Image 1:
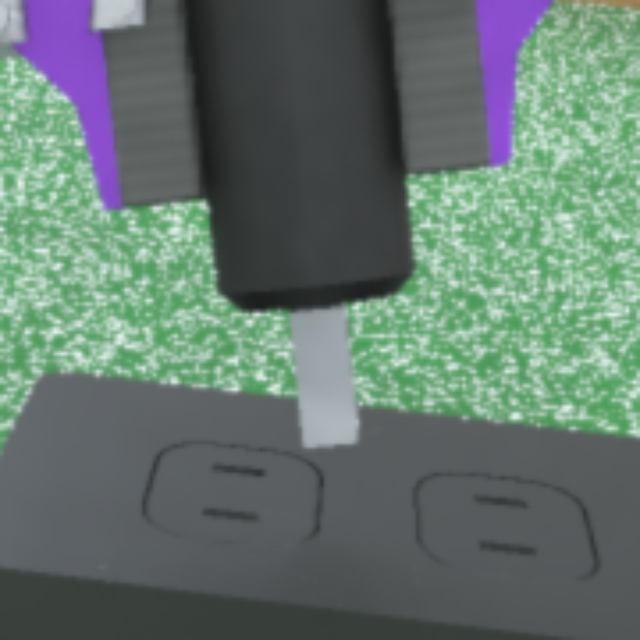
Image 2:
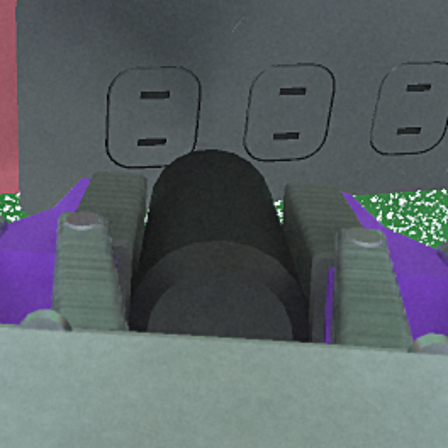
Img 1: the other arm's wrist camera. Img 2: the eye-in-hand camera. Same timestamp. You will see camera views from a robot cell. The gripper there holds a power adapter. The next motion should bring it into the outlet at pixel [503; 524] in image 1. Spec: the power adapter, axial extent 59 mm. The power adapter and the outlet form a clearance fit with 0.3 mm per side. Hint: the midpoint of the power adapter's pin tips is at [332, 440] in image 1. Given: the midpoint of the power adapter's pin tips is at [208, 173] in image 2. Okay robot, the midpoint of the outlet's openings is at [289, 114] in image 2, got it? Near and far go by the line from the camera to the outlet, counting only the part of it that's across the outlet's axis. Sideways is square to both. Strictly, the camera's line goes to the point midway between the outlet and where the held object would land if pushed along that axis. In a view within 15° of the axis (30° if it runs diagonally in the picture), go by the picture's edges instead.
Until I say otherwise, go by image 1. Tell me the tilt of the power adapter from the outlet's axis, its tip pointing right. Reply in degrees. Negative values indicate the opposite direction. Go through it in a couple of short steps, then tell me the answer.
Tip at [332, 440]
50 mm back along its center line: [288, 20]
If it were straight, that would be at [384, 24]
The difference has a component of 106.0 px left
At about 8.83 px/mm, that's 106.0 / 8.83 = 12.0 mm
Its back end leans asin(12.0 / 50) = 14° that way, so its tip points right
Answer: 14

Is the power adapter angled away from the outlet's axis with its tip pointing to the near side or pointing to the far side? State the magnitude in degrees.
Near side, 16°

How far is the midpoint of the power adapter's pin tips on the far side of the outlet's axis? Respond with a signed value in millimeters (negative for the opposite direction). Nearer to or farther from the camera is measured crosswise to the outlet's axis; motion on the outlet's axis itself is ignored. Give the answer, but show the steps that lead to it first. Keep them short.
Image 1: tip at [332, 440], outlet at [503, 524]
Image 2: tip at [208, 173], outlet at [289, 114]
Let g be the gap along the axis, d the offset away from image 1's camera, and s the offset to the right in image 1
s ≈ -22.0 mm
In image 1 it looks 6.2 mm out along the axis: 0.89 g + 0.45 d + 0.03 s = 6.2
In image 2 it looks 1.4 mm out along the axis: 0.61 g - 0.6 d + 0.52 s = 1.4
Solving: g = 12.2 mm, d = -9.0 mm
Answer: -9.0
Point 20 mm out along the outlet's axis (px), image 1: [528, 378]
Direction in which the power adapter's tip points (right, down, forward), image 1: [0.11, 0.99, 0.07]
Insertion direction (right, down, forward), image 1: [-0.08, 0.92, 0.37]
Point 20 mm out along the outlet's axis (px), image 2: [321, 163]
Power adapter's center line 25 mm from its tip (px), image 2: [211, 222]
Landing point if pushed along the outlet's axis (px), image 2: [197, 142]
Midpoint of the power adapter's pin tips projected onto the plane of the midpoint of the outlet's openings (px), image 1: [321, 528]

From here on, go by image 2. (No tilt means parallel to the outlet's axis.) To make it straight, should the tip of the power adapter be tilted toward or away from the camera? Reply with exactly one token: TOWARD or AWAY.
TOWARD
